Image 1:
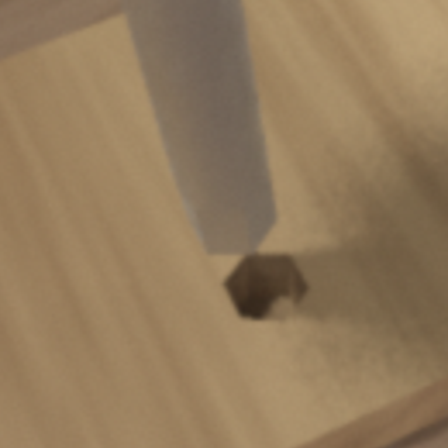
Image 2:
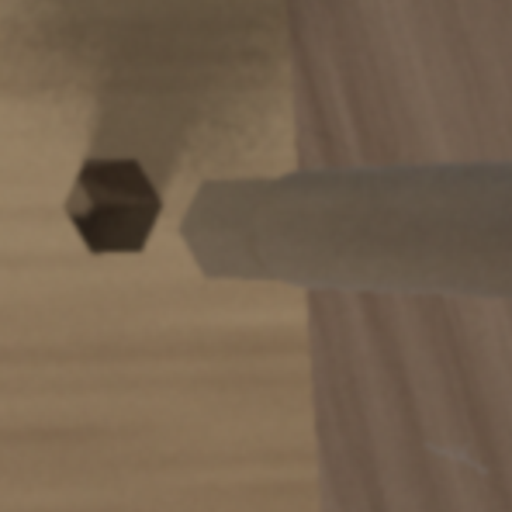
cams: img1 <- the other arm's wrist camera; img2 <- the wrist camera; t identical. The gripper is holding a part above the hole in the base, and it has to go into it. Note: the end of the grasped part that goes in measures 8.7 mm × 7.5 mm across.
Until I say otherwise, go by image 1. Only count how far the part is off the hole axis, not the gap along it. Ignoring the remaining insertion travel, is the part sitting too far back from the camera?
No.
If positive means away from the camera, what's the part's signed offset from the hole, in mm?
-1.1 mm
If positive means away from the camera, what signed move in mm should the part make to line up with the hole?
+1.1 mm
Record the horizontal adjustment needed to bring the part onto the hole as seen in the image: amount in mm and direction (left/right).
3.0 mm right
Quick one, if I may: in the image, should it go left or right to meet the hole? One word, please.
right
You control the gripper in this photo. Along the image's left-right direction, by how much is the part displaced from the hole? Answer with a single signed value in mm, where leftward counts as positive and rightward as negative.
+3.0 mm
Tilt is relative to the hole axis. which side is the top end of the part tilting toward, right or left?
left
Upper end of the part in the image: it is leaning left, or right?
left
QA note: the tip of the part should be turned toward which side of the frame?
Left
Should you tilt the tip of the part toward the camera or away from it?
toward
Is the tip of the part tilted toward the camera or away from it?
away
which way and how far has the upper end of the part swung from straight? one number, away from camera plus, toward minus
-2.0°
